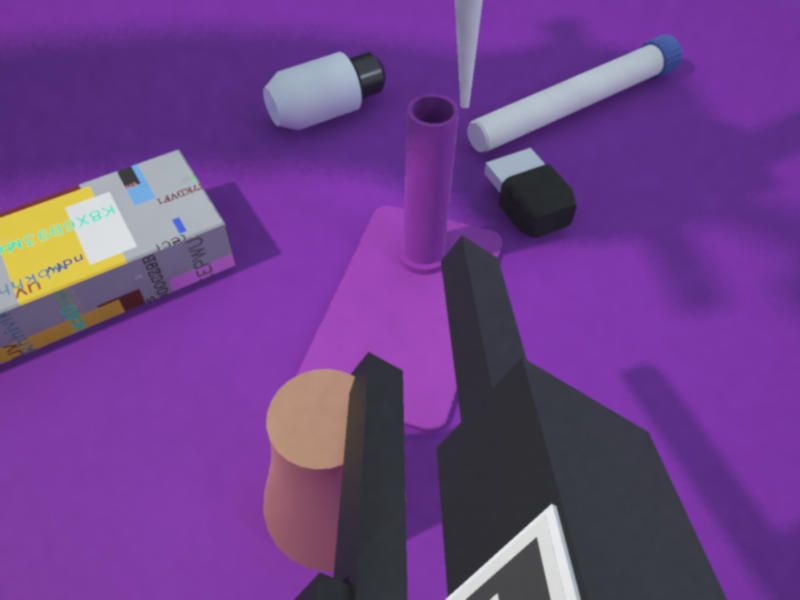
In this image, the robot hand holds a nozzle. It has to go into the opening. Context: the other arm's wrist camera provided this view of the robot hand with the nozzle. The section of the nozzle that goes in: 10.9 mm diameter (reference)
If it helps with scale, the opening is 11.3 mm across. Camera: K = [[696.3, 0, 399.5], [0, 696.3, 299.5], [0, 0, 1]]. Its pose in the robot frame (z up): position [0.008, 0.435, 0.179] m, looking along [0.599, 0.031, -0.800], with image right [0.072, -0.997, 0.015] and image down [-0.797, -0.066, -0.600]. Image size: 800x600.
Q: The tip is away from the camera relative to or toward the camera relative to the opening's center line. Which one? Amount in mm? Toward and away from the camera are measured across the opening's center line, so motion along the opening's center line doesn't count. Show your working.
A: Tip at (464,106), opening at (433,109)
Gap along the axis ≈ 3.4 mm
Pushed straight in, it lands at (463,116)
Its miss has a component of 4.5 px toward the camera
Scale that way ≈ 2.41 px/mm
Offset = 4.5 / 2.41 = 1.9 mm
Answer: toward, 1.9 mm
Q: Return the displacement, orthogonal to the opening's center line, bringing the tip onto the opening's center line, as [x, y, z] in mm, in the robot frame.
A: [2.1, 8.2, 0.0]
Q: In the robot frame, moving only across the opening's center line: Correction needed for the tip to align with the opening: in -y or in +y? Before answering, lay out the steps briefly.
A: Move right ≈ -8.2 mm, along [-0.03, -1.00, 0.00]
Move away from the camera ≈ 1.9 mm, along [1.00, -0.03, 0.00]
y: -8.2 × -1.0 + 1.9 × -0.03 = 8.1 mm
Answer: +y
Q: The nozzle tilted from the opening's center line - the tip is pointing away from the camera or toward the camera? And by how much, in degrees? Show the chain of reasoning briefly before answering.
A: Tip at (464,106)
20 mm back along its center line: (467,29)
If it were straight, that would be at (472,36)
The difference has a component of 8.0 px away from the camera
At about 2.38 px/mm, that's 8.0 / 2.38 = 3.4 mm
Its rear end leans asin(3.4 / 20) = 10° that way, so its tip points toward the camera
Answer: toward, 10°
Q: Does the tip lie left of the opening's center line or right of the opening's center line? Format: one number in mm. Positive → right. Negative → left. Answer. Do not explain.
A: 8.2
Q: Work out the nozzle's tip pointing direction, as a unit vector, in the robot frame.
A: [-0.17, -0.06, -0.98]
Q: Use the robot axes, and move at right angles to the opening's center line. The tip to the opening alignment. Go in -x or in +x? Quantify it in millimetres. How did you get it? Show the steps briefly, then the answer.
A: Move right ≈ -8.2 mm, along [-0.03, -1.00, 0.00]
Move away from the camera ≈ 1.9 mm, along [1.00, -0.03, 0.00]
x: -8.2 × -0.03 + 1.9 × 1.0 = 2.1 mm
Answer: +x, 2.1 mm
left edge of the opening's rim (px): (411,108)
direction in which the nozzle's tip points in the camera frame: [0.03, 0.73, 0.68]
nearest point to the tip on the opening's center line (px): (433,99)
